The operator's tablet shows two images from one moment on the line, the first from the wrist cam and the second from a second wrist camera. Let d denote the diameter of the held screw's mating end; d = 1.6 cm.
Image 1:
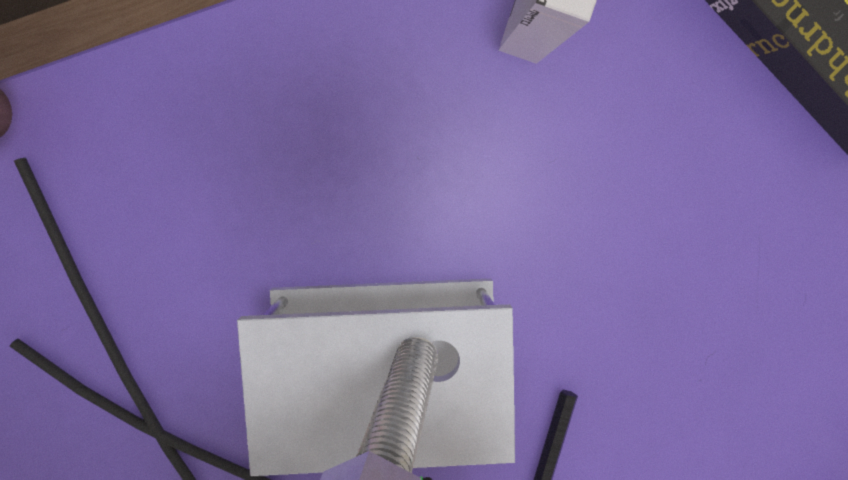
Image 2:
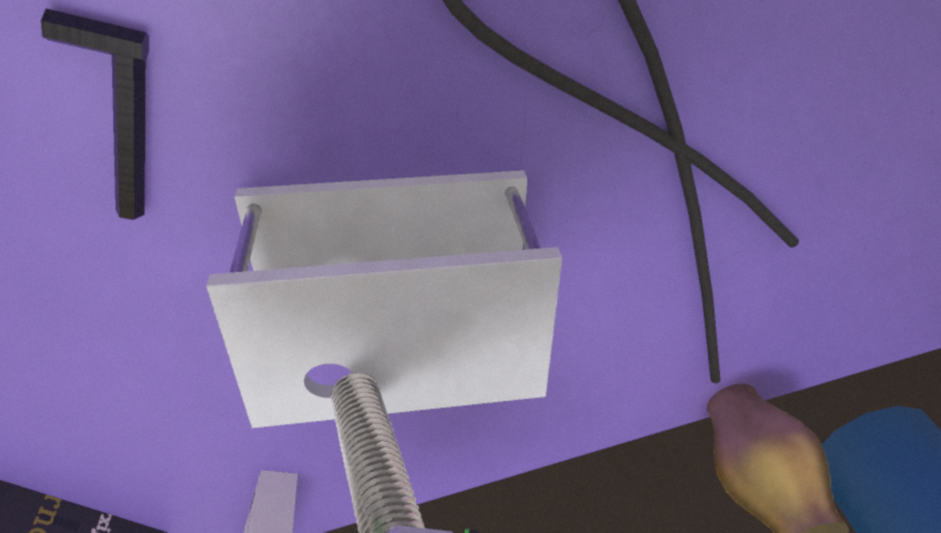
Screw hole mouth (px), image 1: [438, 361]
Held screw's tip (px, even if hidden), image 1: [417, 354]
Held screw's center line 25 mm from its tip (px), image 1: [405, 393]
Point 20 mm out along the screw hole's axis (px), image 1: [441, 381]
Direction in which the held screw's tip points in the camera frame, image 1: [0.15, -0.33, 0.93]
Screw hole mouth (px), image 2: [329, 381]
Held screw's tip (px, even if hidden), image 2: [354, 391]
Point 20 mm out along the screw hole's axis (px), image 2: [326, 430]
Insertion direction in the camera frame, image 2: [-0.14, -0.60, 0.79]
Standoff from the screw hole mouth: 2.1 mm
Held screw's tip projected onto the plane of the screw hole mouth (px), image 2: [354, 386]
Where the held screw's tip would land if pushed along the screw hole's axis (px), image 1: [417, 352]

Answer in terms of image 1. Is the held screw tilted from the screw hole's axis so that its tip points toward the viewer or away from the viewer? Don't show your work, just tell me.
Toward

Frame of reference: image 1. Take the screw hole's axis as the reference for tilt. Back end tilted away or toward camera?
away

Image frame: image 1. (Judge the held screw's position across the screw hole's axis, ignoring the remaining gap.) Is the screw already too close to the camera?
Yes

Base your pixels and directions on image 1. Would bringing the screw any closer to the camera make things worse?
Yes

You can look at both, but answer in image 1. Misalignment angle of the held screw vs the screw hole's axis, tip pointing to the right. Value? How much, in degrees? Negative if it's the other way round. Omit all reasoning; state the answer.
11

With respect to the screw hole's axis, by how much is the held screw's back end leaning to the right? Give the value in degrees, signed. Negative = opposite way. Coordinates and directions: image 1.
-11

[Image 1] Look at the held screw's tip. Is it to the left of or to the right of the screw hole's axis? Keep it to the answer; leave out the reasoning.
Left

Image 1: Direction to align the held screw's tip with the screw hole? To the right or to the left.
Right

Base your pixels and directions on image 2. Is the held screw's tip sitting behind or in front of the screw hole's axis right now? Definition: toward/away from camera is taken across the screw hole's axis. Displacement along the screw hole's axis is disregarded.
Behind

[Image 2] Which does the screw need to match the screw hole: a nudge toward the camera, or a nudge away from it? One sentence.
It needs a nudge toward the camera.

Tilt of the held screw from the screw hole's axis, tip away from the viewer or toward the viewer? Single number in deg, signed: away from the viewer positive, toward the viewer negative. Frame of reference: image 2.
13

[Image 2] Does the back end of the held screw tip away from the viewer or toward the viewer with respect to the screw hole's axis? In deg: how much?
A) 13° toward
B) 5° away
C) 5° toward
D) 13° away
A
